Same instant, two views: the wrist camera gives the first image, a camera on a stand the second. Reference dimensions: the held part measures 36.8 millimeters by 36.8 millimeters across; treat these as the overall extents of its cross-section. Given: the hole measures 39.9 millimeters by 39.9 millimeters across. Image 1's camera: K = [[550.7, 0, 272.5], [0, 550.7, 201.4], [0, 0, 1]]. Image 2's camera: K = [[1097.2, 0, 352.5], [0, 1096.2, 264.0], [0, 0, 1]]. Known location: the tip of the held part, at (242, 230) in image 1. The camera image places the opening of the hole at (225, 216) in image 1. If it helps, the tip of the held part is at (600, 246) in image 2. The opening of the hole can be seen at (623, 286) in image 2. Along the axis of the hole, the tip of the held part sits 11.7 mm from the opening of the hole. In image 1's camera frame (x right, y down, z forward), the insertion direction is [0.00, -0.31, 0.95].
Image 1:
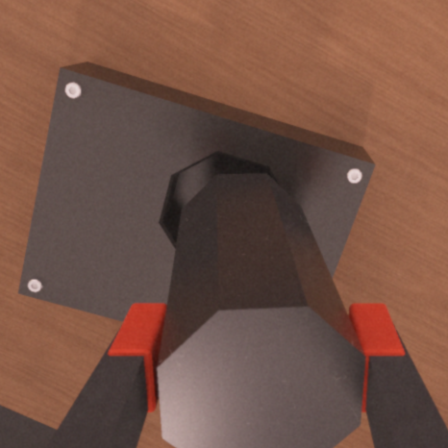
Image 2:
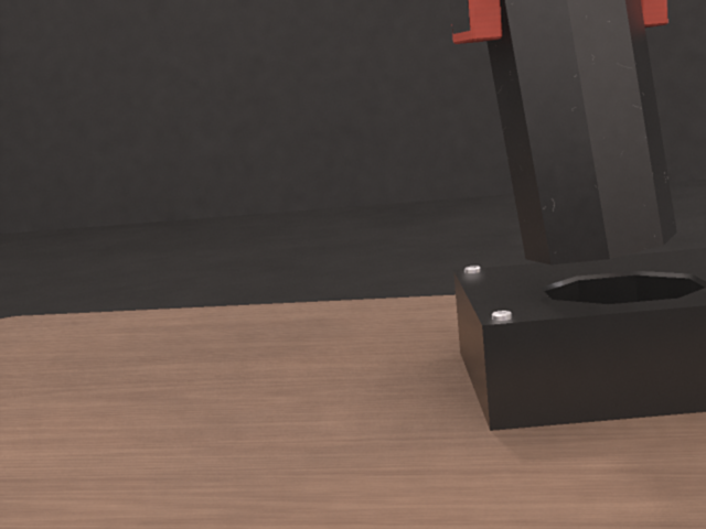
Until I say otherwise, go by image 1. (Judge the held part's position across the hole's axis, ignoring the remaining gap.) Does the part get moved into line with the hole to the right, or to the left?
left
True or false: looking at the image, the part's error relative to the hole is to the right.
True
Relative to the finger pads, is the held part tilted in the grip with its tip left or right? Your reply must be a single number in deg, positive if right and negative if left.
-6
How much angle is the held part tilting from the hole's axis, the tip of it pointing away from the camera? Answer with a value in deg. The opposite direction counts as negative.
-1
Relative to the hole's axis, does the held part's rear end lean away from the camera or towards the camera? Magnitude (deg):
away, 1°
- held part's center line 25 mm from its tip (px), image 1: (246, 265)
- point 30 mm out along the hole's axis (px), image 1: (217, 252)
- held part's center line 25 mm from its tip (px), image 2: (585, 153)
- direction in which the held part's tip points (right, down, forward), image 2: [0.20, 0.97, 0.15]
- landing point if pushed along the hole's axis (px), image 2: (603, 289)
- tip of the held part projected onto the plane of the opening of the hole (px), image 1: (244, 217)
